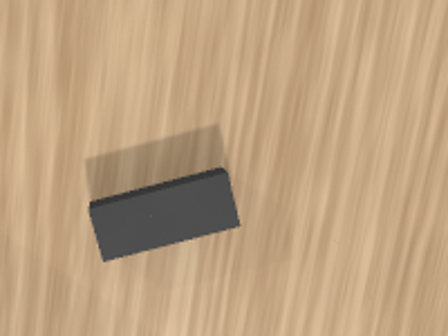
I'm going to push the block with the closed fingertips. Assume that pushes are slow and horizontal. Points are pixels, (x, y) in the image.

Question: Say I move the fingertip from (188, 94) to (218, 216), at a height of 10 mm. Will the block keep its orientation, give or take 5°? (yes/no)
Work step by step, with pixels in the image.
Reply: In the image, it goes mostly down.
The center of mass is at (163, 213).
The push's line passes right of the center of mass.
Pushing down, right of the center of mass, turns it clockwise.
Answer: no
